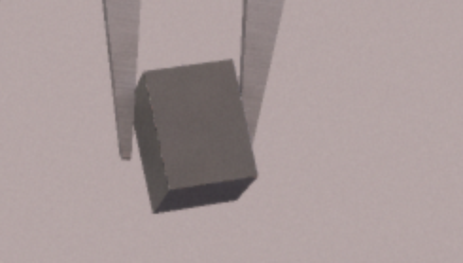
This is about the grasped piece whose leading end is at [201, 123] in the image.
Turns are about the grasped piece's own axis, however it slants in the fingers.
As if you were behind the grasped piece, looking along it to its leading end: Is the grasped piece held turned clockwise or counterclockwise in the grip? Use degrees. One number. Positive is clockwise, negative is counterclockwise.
15
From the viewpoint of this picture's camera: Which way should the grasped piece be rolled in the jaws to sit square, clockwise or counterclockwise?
Clockwise
